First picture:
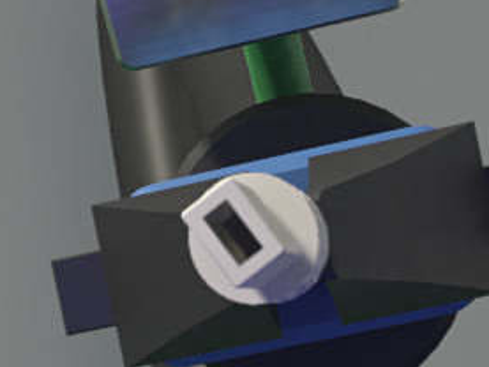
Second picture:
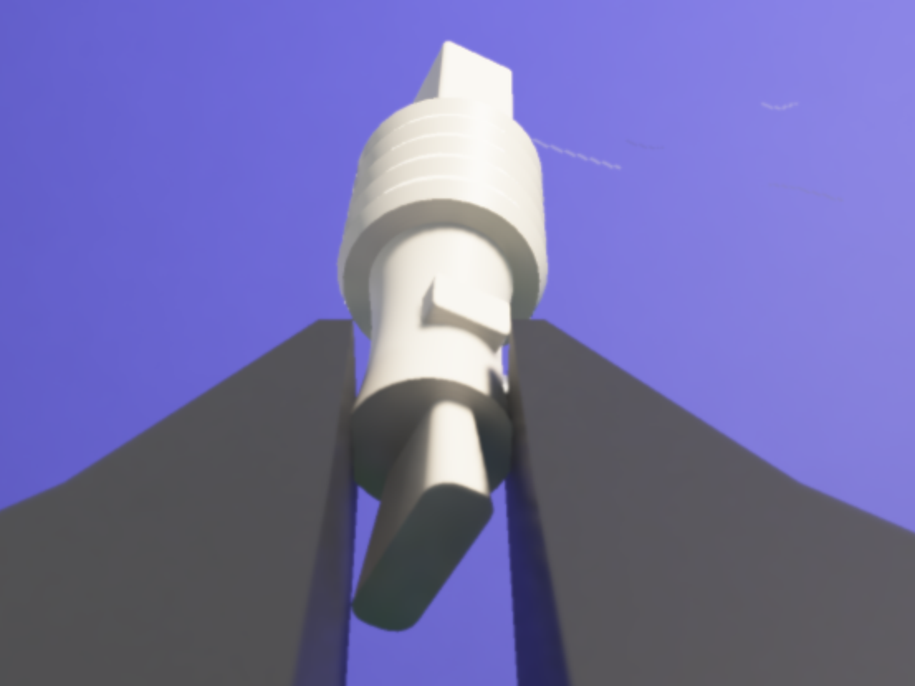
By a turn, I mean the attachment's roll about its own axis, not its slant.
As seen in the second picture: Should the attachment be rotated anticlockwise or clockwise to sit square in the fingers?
Anticlockwise

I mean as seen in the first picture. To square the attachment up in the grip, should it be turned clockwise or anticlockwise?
Clockwise

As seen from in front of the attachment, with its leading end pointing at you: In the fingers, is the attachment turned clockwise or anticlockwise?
Anticlockwise

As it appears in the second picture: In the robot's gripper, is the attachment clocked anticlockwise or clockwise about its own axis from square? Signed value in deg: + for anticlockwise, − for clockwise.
-26
